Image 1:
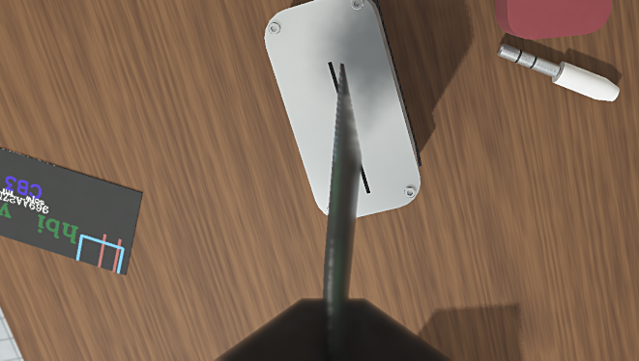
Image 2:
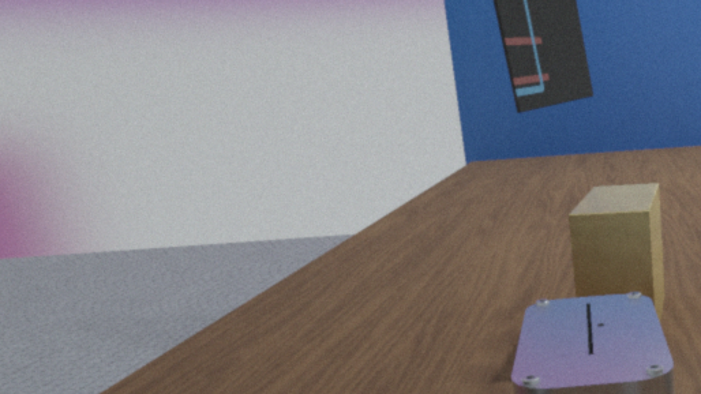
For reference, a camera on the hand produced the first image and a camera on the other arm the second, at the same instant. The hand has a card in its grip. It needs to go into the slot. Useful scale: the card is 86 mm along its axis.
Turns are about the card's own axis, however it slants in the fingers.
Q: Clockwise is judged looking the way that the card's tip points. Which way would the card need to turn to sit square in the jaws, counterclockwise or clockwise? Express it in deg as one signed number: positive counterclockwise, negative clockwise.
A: 4
